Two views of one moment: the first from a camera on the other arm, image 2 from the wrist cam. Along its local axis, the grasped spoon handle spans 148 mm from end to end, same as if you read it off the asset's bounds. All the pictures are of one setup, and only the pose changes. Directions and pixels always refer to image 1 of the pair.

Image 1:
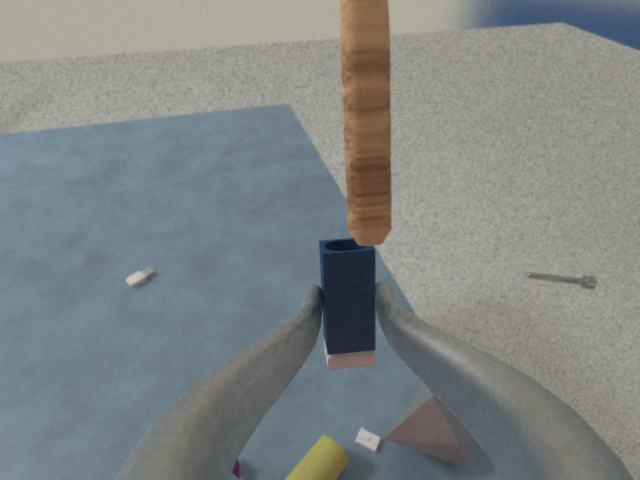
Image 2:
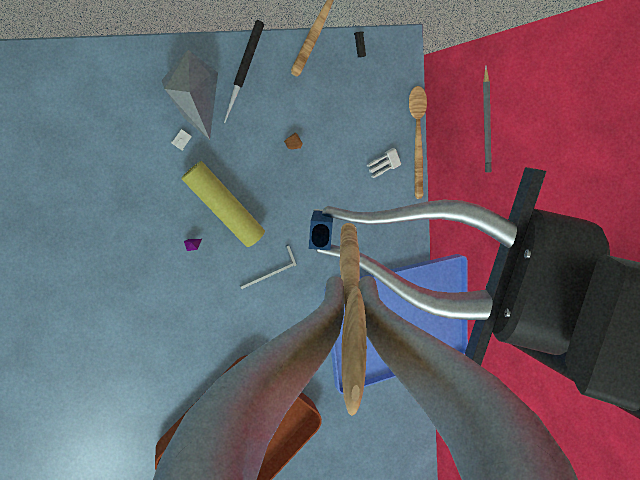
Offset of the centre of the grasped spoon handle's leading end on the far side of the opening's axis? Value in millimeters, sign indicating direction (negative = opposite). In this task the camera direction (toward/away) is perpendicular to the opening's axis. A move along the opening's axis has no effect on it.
-14
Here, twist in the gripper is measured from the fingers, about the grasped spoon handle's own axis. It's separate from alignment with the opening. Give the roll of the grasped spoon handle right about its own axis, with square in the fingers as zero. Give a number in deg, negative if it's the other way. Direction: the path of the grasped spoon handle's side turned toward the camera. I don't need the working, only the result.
-4
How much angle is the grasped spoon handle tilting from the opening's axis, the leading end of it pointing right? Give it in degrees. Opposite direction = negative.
1
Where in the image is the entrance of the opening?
x=346, y=245

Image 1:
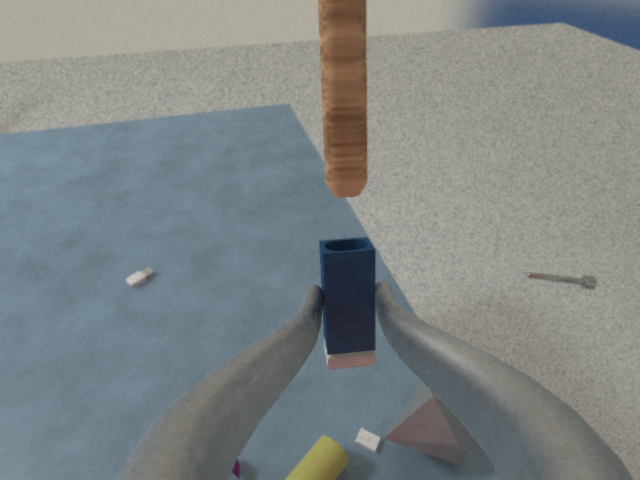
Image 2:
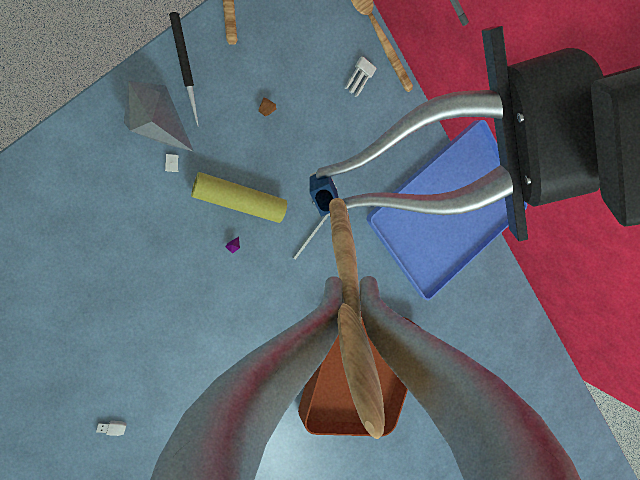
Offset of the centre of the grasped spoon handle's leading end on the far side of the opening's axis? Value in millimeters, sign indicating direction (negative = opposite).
-7
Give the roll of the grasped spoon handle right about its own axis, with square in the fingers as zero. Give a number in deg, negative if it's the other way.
21
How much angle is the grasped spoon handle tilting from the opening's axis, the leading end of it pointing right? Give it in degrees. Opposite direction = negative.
0
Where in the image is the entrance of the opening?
x=346, y=245
